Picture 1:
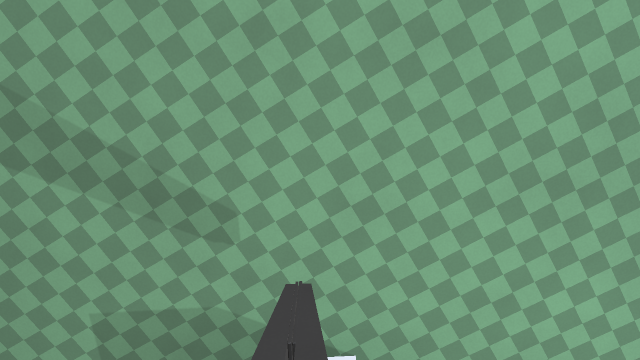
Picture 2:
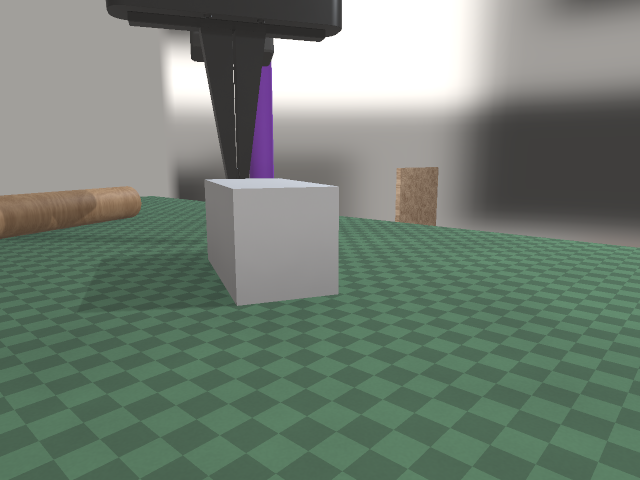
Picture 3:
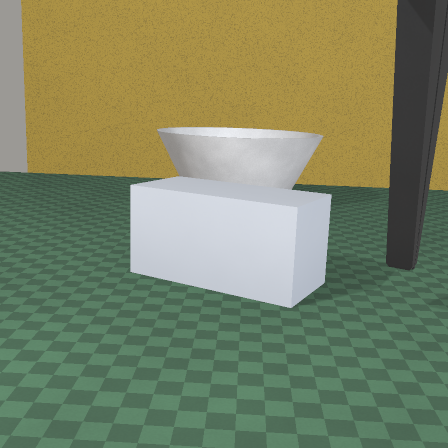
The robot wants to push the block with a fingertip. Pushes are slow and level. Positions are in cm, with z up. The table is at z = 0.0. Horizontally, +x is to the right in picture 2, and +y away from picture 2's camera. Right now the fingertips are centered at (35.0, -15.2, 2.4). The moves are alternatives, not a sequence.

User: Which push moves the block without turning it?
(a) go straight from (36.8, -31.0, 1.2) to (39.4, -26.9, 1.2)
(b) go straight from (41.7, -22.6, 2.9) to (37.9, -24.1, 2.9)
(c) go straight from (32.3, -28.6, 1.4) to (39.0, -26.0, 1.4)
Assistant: (b)

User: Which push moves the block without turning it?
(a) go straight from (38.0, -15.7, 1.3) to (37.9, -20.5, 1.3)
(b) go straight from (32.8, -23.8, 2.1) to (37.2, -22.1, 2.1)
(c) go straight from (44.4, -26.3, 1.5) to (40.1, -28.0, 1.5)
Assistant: (a)

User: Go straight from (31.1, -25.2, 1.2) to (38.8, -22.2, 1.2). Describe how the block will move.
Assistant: It slides, and turns clockwise by about 40° (seen from above).

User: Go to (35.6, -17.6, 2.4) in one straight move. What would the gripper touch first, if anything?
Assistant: Nothing

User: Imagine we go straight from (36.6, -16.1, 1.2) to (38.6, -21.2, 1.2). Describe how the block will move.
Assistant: It slides, and turns clockwise by about 10° (seen from above).

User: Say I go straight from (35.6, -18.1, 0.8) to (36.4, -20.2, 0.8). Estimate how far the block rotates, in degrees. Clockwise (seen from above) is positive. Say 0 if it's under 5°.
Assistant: 0

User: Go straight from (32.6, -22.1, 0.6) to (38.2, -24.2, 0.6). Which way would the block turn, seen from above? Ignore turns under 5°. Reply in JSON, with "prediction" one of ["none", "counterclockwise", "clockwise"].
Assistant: {"prediction": "clockwise"}

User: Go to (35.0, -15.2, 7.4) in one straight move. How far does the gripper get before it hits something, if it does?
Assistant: All the way
